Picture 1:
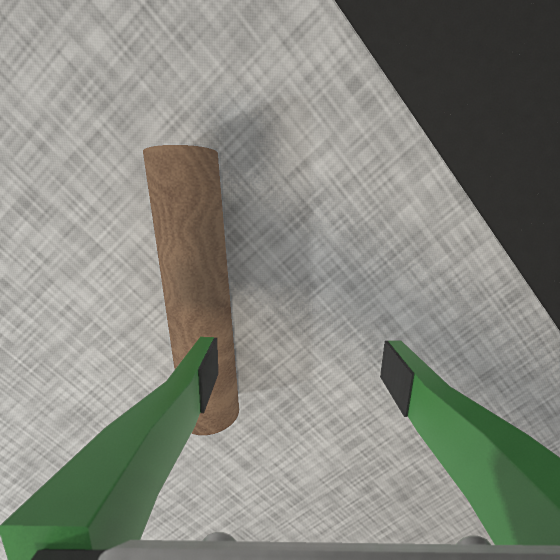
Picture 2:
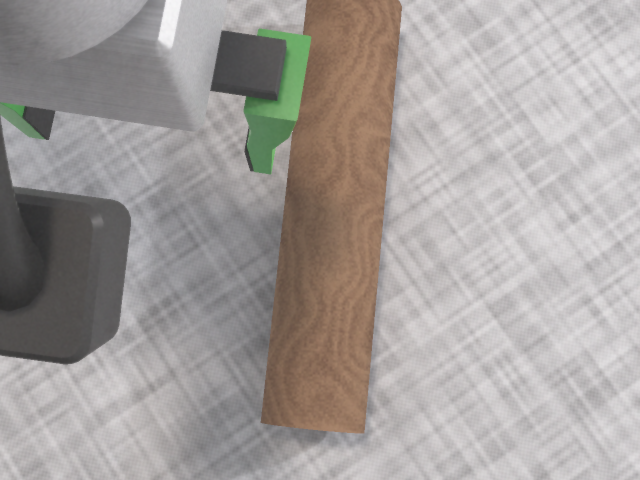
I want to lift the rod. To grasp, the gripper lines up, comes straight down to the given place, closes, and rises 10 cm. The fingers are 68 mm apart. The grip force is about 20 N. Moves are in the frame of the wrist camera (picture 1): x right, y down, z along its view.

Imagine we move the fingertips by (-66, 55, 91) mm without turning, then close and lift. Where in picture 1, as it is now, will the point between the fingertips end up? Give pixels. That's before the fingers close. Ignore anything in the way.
(202, 396)

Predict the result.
It's held firmly, and lifts cleanly.
